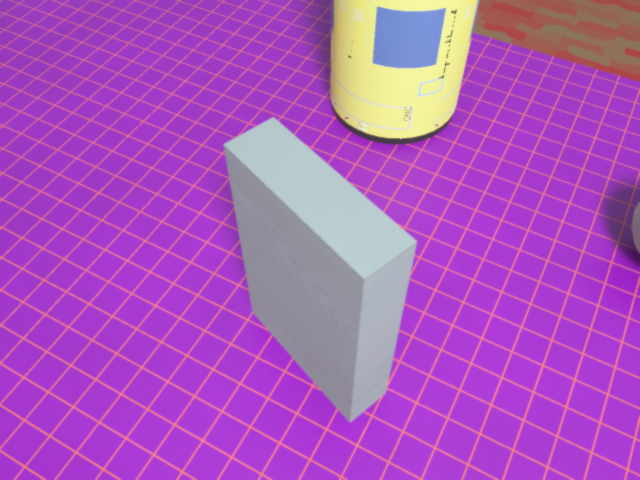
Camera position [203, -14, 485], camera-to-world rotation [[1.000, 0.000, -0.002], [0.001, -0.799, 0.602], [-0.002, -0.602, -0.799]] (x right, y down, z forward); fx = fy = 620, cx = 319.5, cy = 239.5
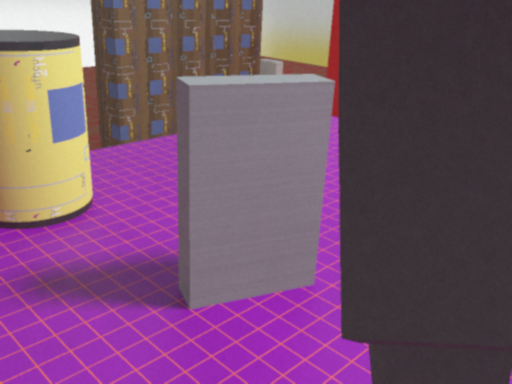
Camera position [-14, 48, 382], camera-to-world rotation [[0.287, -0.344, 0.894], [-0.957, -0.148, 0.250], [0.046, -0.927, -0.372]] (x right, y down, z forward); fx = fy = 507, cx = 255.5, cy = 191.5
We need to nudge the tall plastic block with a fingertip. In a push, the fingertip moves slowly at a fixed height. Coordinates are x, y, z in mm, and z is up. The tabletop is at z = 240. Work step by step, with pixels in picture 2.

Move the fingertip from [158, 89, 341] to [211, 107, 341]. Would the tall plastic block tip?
Center of mass: [251, 191]
Path: [277, 115] to [269, 86]
The push is 101 mm up, and the edge of the base is 10 mm past the center of mass.
Tipping takes table friction over about 0.1, and most tables have more.
Answer: Yes.
